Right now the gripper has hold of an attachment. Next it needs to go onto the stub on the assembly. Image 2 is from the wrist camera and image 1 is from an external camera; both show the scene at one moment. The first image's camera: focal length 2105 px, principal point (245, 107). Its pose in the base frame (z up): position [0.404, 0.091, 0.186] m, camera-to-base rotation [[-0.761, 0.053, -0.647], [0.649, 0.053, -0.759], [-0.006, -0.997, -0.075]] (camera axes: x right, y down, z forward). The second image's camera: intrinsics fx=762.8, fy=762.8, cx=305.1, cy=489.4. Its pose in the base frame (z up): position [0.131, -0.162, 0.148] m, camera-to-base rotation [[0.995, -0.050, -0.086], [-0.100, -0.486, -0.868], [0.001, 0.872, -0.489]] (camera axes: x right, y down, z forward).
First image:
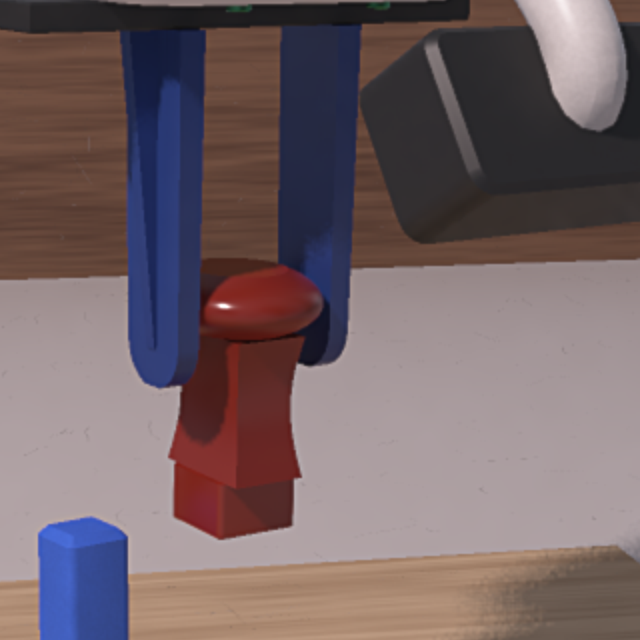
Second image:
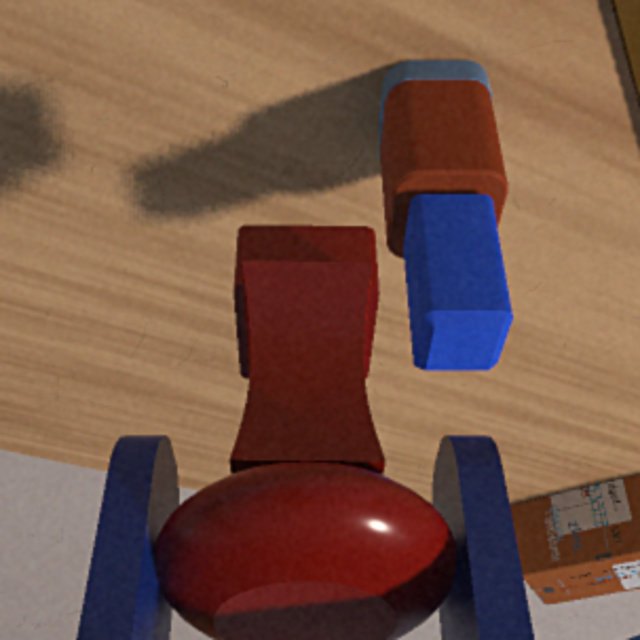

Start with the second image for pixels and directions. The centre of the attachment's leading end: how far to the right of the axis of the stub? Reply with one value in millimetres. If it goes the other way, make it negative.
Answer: -23.7

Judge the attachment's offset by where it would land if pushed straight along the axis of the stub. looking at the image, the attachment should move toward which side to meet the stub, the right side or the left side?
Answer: the right side

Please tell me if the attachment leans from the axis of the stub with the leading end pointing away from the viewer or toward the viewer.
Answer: Away

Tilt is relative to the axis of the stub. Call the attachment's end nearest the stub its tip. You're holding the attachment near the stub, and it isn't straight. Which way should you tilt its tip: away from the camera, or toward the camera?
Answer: toward

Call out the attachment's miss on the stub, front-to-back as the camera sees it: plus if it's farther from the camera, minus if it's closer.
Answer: -21.1 mm

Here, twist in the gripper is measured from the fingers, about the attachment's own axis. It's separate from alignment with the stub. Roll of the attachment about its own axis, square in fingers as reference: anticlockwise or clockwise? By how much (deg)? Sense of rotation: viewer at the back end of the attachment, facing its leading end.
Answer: 1° clockwise

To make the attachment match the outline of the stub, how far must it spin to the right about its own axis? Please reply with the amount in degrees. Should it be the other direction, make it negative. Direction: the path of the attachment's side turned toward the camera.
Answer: -1
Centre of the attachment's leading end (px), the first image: (232, 521)
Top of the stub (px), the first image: (82, 526)
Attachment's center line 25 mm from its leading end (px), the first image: (234, 406)
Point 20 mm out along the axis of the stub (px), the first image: (81, 432)
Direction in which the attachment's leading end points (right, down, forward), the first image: [-0.02, 0.99, 0.11]
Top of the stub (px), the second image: (462, 350)
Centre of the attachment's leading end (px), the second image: (305, 277)
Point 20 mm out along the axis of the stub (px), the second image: (475, 451)
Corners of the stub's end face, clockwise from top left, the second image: (434, 328), (502, 328), (488, 370), (425, 370)
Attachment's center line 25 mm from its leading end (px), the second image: (305, 411)
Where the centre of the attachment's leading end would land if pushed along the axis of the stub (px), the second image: (305, 274)
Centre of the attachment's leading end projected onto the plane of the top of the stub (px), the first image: (232, 524)
